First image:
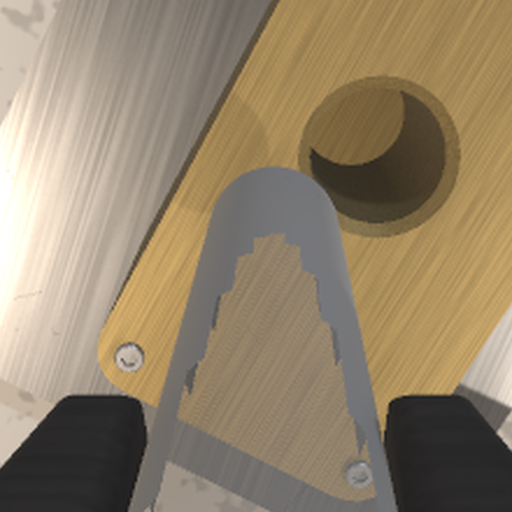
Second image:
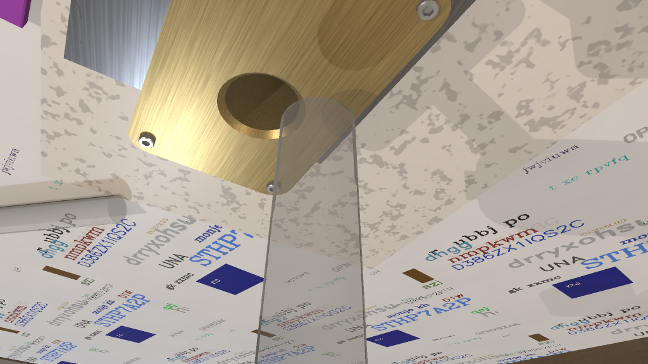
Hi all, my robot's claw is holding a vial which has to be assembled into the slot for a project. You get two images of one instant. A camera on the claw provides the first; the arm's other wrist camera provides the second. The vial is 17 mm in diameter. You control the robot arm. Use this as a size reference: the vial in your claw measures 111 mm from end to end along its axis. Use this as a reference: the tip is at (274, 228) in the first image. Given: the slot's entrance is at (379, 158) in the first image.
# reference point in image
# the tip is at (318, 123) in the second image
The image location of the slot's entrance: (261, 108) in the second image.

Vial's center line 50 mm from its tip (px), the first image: (269, 369)
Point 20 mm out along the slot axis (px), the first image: (396, 186)
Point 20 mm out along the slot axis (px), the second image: (251, 167)
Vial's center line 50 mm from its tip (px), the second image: (311, 345)
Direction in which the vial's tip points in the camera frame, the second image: [0.01, -0.78, 0.62]
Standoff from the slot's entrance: 12 mm
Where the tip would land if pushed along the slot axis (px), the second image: (319, 89)
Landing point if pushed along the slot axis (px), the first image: (273, 209)
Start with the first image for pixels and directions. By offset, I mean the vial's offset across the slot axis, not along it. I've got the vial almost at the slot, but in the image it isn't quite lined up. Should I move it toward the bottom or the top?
top
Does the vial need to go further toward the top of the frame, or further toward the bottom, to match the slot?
Further toward the top
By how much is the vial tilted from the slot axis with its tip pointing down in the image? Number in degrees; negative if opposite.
-1
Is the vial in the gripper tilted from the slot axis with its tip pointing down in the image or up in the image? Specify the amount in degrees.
Up, 1 degree
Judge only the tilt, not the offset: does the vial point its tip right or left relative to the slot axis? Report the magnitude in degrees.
Right, 1 degree
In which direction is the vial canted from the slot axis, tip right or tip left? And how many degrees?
Right, 1 degree
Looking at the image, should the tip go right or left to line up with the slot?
Right
